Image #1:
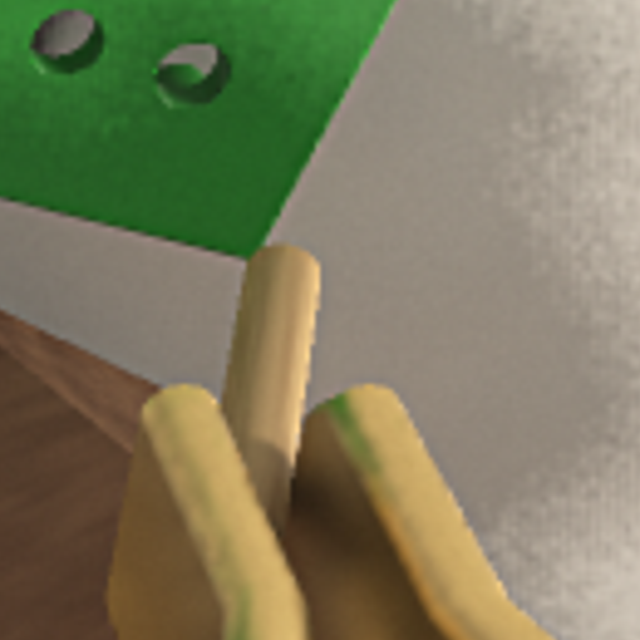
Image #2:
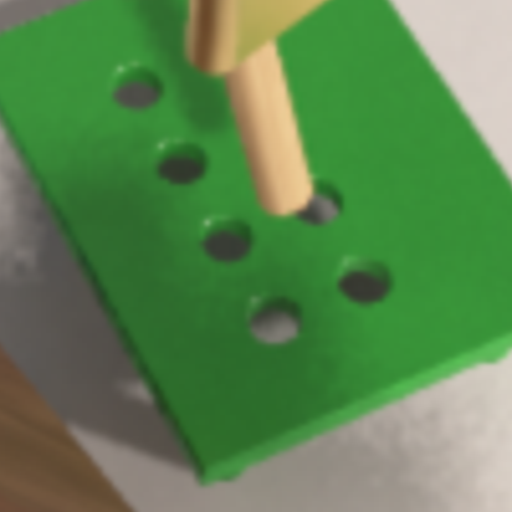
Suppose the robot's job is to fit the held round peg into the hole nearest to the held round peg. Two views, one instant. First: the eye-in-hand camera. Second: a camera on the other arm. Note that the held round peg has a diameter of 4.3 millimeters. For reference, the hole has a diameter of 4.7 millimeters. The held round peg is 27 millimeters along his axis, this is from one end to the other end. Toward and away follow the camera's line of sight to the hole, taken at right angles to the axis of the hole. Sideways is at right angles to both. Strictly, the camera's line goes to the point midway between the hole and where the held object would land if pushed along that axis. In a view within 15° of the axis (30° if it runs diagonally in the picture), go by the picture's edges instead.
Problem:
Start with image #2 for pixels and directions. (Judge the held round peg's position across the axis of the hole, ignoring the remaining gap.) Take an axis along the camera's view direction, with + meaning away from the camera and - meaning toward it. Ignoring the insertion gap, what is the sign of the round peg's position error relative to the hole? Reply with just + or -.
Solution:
-
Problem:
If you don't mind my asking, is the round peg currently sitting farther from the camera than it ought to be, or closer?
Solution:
closer
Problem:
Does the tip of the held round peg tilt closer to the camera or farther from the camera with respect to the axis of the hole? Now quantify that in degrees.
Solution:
closer, 11°
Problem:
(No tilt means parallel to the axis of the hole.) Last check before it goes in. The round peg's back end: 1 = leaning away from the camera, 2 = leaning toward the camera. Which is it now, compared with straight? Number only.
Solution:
1
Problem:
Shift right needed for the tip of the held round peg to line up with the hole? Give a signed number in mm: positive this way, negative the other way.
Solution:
1
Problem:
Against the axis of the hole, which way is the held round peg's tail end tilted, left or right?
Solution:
left
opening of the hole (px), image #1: (192, 76)
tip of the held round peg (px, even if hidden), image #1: (283, 269)
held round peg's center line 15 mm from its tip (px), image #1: (259, 417)
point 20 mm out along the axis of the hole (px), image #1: (277, 236)
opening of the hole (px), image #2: (274, 318)
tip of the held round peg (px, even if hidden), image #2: (286, 198)
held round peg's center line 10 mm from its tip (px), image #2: (261, 107)
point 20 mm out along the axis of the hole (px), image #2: (295, 198)
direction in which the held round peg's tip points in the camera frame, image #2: [0.26, 0.64, 0.72]
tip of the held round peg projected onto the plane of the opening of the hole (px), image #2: (264, 328)
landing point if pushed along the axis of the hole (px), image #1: (191, 93)
